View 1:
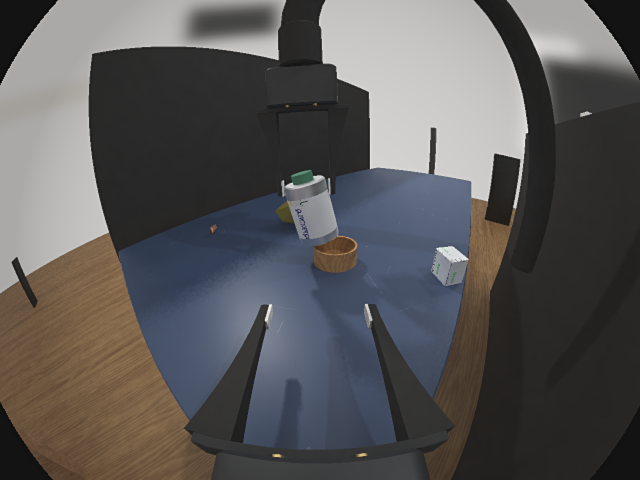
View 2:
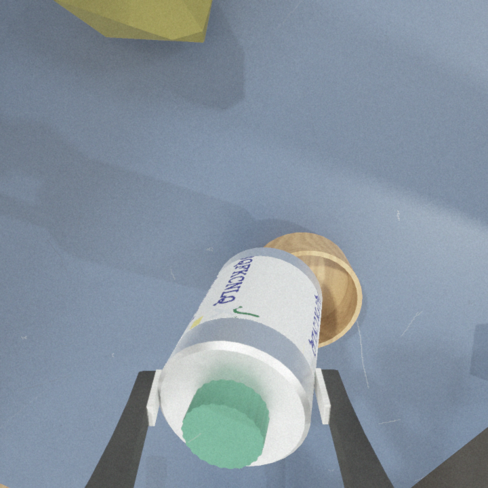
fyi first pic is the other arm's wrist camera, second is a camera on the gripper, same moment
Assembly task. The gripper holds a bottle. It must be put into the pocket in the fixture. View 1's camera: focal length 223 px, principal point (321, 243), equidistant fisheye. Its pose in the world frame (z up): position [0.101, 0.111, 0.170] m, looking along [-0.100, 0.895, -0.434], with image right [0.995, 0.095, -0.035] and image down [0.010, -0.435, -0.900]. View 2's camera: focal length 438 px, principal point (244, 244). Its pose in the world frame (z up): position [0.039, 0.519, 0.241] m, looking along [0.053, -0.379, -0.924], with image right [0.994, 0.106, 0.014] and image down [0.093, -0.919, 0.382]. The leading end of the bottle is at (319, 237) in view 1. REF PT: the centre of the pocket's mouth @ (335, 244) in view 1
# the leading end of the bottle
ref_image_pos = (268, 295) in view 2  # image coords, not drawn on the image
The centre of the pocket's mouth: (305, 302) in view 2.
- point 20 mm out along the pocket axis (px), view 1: (335, 231)
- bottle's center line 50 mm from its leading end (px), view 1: (310, 205)
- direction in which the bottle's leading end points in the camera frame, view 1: [0.26, 0.86, 0.43]
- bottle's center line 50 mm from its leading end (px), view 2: (249, 352)
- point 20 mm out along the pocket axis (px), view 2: (310, 322)
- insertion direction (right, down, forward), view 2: [-0.01, -0.38, 0.92]
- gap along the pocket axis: 8.3 mm
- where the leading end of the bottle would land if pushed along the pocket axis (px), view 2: (267, 287)
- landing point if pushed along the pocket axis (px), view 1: (320, 242)

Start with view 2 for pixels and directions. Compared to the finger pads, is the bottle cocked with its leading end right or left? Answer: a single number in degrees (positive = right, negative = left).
13

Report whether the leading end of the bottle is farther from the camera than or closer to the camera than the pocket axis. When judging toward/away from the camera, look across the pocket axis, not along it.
closer

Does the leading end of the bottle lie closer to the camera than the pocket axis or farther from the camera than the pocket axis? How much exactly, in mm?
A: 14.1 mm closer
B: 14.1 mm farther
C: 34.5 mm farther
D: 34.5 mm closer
A

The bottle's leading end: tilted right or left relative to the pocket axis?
right
